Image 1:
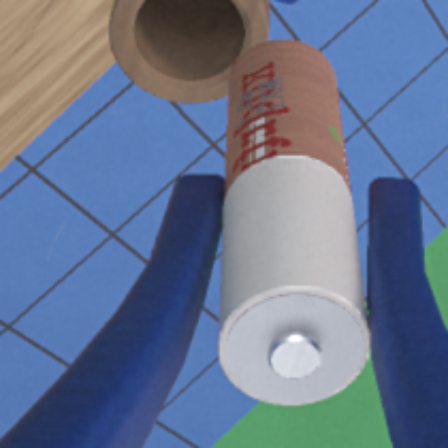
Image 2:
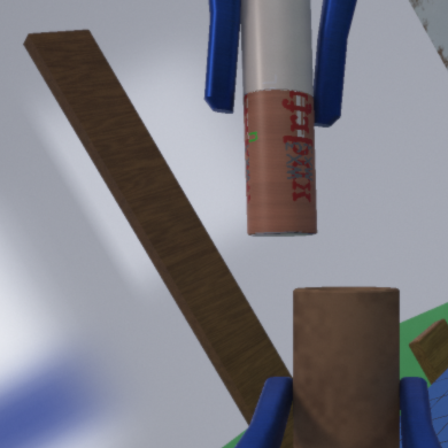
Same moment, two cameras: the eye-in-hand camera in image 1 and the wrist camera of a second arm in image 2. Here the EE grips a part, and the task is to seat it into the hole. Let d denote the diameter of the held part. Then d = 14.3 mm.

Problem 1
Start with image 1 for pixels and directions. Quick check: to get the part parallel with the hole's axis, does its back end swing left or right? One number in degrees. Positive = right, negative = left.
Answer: -2
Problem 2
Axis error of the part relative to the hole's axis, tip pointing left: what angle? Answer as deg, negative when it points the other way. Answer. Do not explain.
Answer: 2
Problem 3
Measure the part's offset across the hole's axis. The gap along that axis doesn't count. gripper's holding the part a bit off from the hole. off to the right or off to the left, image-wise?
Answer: to the right
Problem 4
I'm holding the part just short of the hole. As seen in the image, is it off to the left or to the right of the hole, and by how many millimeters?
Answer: To the right, 13.2 mm
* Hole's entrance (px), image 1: (189, 35)
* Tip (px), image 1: (282, 85)
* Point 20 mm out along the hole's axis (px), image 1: (176, 108)
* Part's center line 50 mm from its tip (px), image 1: (294, 349)
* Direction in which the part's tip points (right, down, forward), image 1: [-0.09, -0.41, 0.91]
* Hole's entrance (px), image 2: (346, 288)
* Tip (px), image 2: (282, 235)
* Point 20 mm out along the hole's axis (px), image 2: (346, 192)
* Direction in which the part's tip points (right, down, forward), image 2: [0.03, 1.00, 0.02]
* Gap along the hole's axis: 11.0 mm
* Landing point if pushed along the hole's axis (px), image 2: (282, 288)
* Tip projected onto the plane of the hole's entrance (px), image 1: (283, 47)
